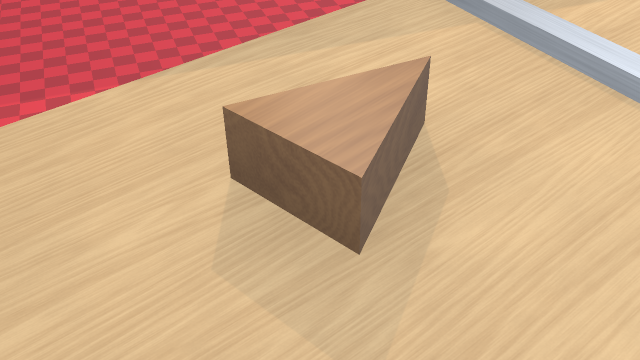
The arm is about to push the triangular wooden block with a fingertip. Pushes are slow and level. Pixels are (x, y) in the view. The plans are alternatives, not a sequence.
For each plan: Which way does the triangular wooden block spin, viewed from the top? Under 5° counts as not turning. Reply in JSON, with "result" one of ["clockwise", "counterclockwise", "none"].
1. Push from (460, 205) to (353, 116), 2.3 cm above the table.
{"result": "counterclockwise"}
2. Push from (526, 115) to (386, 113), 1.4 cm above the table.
{"result": "counterclockwise"}
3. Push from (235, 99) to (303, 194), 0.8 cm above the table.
{"result": "counterclockwise"}
